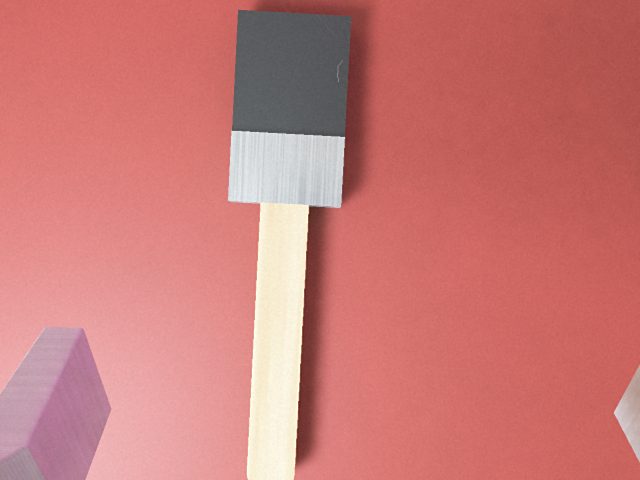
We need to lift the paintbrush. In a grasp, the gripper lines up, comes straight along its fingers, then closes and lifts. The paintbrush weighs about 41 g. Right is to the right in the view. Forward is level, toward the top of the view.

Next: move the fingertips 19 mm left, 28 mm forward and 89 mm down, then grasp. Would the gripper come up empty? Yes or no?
Yes

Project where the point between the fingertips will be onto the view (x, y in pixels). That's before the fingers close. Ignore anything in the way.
[289, 226]

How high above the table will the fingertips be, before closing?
25 mm
